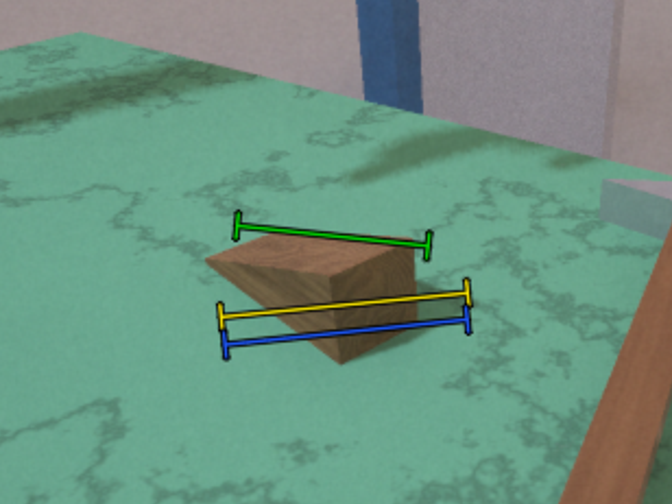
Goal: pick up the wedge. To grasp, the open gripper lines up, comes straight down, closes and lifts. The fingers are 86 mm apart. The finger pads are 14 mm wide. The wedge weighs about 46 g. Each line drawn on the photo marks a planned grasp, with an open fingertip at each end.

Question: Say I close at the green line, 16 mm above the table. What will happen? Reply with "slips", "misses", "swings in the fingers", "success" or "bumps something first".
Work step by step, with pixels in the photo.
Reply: Open fingertips: [237, 225] and [427, 246]
Way in: clear.
The fingers overlap it by 6 mm from their tips.
They meet a corner or a slope.
That's too steep for friction to hold.
Answer: slips
